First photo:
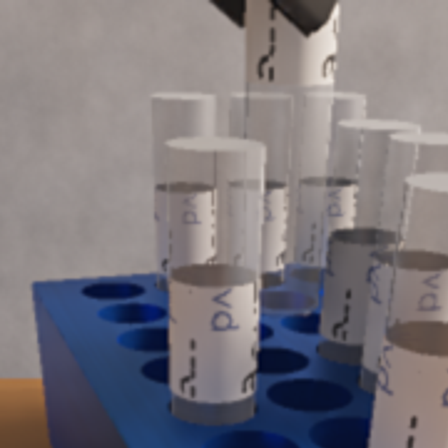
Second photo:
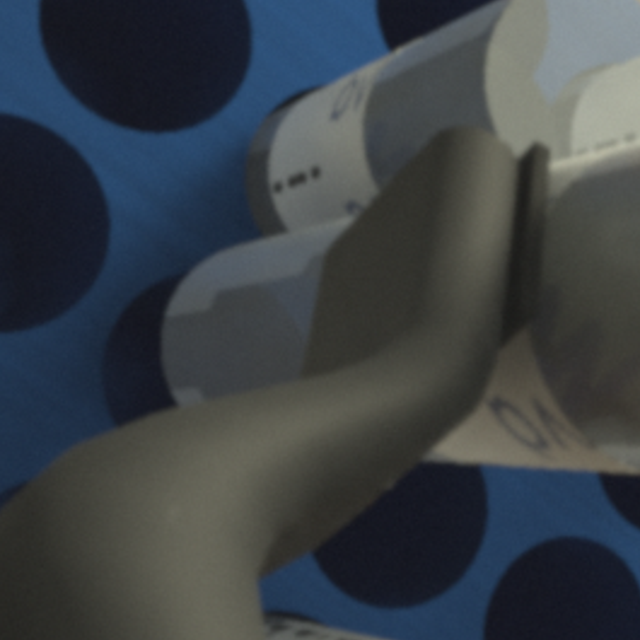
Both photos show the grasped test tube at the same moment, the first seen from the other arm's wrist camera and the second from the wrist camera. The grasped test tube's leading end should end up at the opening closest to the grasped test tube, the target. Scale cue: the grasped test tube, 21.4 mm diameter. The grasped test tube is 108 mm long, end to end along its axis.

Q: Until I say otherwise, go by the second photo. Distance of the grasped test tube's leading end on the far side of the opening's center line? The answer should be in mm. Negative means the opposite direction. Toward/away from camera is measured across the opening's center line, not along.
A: 1.3
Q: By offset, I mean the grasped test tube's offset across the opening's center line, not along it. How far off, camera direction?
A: 1.3 mm too far from the camera.
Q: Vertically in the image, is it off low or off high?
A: High
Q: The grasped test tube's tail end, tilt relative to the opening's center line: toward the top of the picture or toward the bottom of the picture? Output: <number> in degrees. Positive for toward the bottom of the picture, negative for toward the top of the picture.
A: 1.3
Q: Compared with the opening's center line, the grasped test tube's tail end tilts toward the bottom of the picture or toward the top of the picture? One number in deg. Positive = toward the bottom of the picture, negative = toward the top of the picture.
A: 1.3
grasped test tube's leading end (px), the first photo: (280, 306)
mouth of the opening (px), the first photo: (270, 360)
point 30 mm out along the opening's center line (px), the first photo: (276, 251)
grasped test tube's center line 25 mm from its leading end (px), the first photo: (283, 211)
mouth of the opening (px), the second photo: (209, 374)
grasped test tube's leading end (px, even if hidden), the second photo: (262, 346)
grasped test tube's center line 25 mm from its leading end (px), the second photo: (351, 338)
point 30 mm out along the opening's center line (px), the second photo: (304, 361)
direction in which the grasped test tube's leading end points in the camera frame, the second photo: [-0.54, 0.03, 0.84]
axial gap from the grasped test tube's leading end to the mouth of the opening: 15.0 mm
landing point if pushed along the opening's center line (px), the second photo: (217, 354)
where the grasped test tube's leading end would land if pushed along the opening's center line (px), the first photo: (277, 358)
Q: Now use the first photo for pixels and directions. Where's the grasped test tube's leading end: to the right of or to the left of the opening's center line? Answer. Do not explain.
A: right
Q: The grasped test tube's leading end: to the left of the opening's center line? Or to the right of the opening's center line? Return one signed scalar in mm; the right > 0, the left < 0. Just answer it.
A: 2.0
